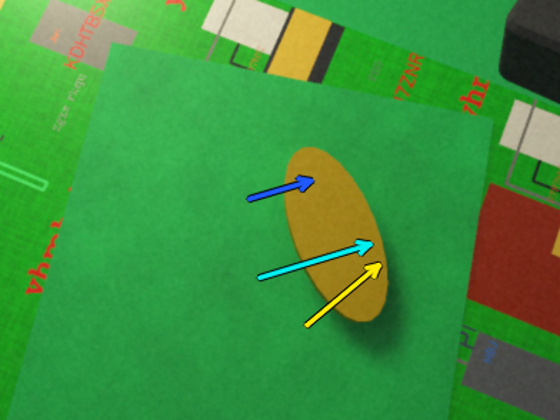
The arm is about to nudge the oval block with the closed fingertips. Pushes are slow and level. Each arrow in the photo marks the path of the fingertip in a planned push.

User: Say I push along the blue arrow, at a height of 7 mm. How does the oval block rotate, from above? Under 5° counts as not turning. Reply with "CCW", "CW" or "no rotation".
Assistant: CW

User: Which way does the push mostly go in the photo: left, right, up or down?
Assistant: right

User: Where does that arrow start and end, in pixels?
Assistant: From (249, 199) to (311, 180)
